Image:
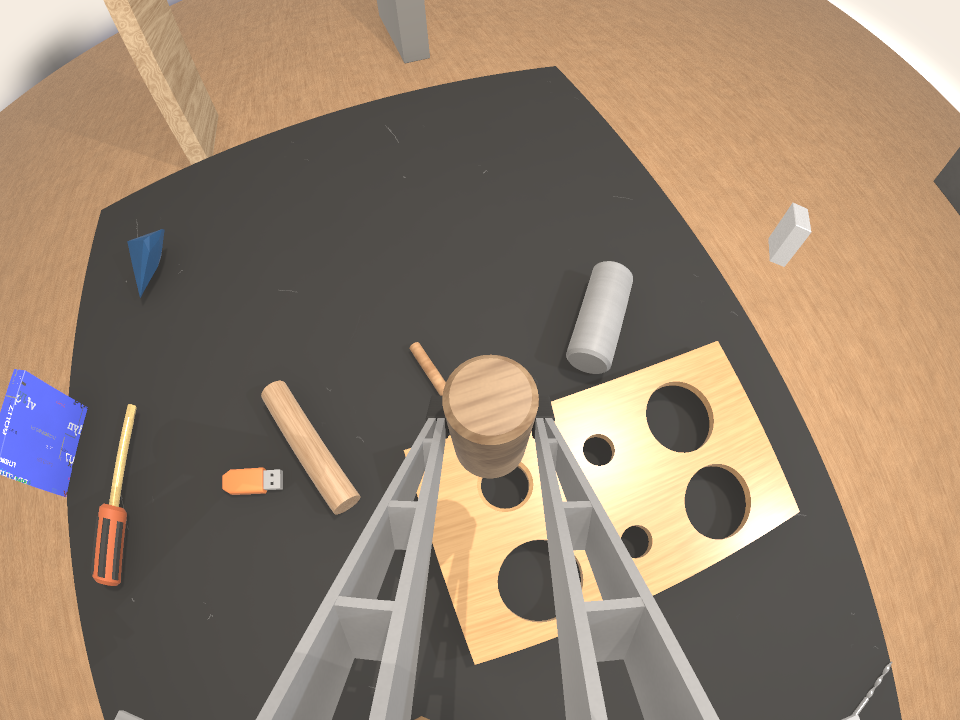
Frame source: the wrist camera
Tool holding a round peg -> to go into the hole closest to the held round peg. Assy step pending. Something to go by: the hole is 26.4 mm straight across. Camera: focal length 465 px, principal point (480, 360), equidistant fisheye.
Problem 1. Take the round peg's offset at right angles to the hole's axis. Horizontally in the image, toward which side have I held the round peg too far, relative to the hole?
The left.
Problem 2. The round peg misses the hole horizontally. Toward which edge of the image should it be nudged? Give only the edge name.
right
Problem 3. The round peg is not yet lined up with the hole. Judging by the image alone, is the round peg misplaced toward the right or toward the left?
Toward the left
